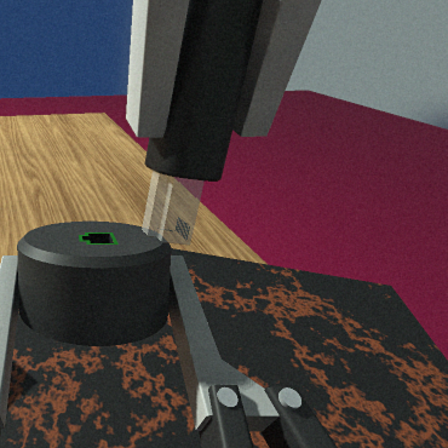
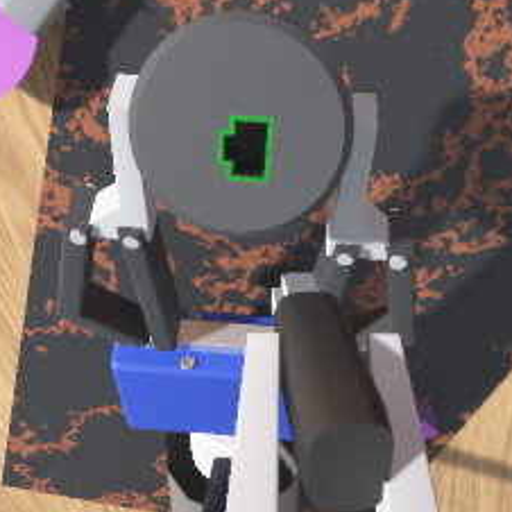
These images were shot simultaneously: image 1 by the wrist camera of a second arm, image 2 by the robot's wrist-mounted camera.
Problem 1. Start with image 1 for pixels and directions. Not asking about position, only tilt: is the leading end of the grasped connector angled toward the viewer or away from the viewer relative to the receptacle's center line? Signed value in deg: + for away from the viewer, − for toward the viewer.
2
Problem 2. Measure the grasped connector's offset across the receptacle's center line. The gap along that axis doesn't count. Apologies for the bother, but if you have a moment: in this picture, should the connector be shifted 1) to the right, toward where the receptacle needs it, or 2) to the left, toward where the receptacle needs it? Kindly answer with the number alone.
2
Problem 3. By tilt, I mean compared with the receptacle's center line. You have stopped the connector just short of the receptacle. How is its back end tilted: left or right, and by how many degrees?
Right, 8°
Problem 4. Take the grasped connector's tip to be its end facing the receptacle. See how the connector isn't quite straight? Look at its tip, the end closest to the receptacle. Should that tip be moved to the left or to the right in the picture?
Right
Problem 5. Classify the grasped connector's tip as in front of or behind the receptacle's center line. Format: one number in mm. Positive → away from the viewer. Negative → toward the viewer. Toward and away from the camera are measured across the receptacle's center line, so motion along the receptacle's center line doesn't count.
-27.9
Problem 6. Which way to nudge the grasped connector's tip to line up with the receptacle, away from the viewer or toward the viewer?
Away
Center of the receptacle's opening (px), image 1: (100, 238)
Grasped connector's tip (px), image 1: (166, 235)
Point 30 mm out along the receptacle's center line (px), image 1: (101, 144)
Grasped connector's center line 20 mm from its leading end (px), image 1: (184, 151)
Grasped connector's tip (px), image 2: (296, 295)
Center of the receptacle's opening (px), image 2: (249, 149)
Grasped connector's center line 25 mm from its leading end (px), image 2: (315, 356)
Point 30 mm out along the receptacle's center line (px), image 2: (241, 183)
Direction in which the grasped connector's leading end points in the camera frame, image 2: [-0.11, -0.42, 0.90]
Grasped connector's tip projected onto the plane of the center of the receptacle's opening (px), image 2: (295, 280)
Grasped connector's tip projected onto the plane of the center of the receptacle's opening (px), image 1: (165, 271)
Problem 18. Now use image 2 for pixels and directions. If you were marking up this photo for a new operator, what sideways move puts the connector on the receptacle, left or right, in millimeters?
Left, 11.9 mm
